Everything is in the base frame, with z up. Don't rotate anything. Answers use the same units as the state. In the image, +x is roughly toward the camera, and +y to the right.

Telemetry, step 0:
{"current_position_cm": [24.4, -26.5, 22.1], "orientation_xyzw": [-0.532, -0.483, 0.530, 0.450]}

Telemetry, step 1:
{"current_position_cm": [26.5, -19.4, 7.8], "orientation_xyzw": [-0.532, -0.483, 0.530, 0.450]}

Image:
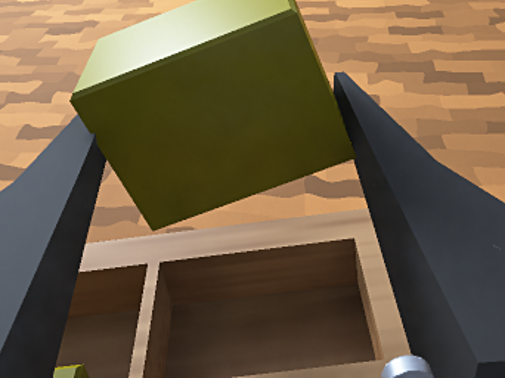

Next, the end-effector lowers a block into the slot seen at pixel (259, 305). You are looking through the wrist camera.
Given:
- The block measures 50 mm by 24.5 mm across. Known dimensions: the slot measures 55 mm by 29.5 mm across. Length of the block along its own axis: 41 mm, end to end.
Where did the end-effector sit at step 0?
[24.4, -26.5, 22.1]
